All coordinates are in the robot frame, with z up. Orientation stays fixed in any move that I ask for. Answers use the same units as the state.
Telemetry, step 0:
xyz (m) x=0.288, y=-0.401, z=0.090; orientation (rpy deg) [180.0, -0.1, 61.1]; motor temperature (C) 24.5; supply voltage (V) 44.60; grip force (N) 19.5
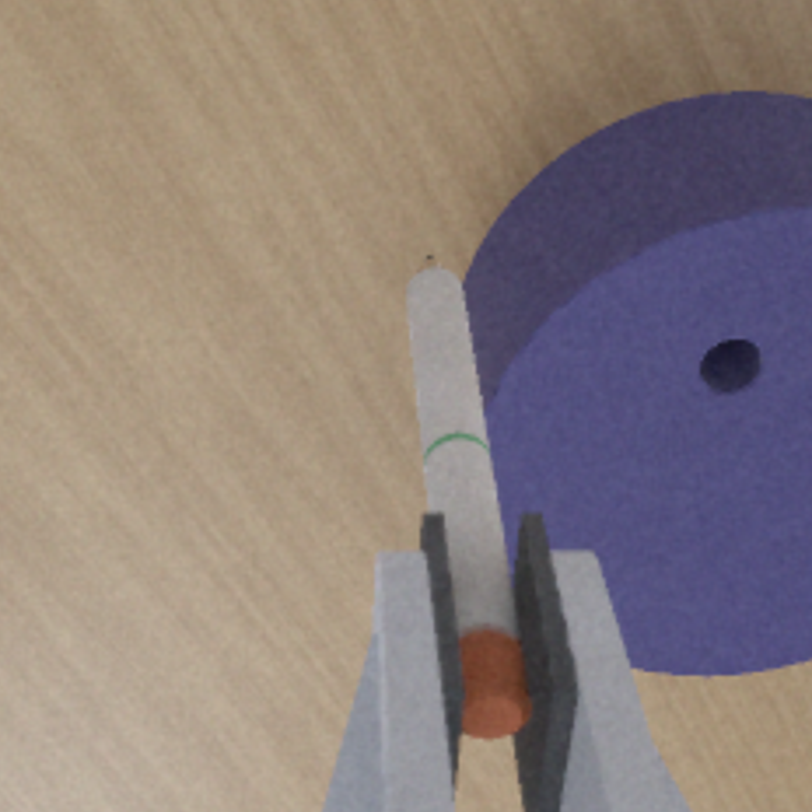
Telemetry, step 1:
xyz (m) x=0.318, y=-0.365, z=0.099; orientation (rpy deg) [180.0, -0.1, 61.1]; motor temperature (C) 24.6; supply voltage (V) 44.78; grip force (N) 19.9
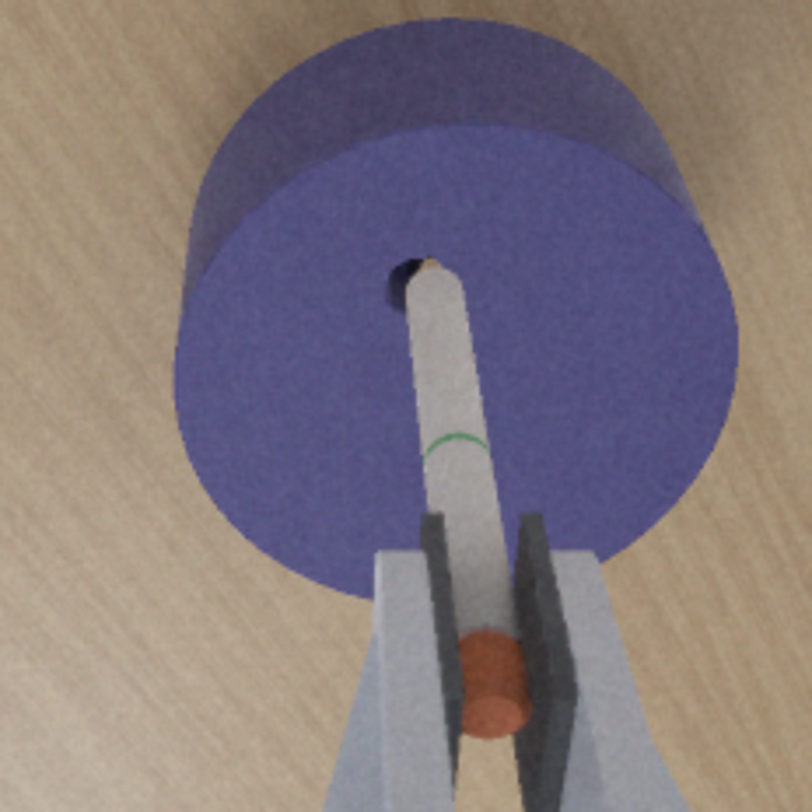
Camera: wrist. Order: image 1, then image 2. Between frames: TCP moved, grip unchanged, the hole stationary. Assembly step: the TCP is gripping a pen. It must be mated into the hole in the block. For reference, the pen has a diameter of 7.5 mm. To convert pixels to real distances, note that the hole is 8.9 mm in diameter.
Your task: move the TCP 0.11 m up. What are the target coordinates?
x=0.318, y=-0.365, z=0.209

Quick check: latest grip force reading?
19.9 N

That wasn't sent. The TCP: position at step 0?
x=0.288, y=-0.401, z=0.090

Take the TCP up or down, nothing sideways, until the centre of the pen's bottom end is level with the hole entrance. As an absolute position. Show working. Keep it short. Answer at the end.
Now at x=0.318, y=-0.365, z=0.099
Move by x=0.000, y=0.000, z=-0.012
x: 0.318 + 0.000 = 0.318
y: -0.365 + 0.000 = -0.365
z: 0.099 - 0.012 = 0.087
Final answer: x=0.318, y=-0.365, z=0.087
